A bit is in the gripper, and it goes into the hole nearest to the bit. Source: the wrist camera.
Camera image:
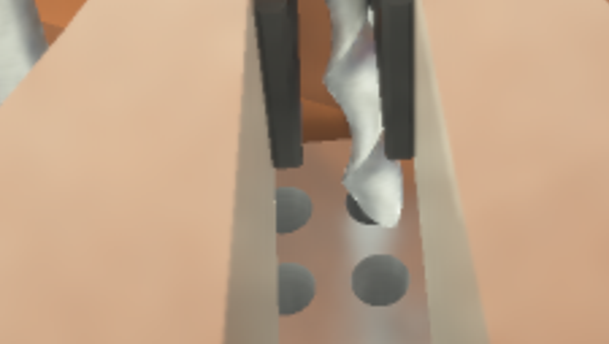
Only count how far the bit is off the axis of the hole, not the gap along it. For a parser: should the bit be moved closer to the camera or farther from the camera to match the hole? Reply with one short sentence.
It should be moved closer to the camera.
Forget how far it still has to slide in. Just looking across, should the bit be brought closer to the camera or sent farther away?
closer
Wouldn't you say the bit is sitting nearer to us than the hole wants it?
No
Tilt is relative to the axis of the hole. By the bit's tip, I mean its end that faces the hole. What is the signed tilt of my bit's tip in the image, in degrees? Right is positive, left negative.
3°
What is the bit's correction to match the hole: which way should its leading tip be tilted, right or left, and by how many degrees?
Left, 3 degrees
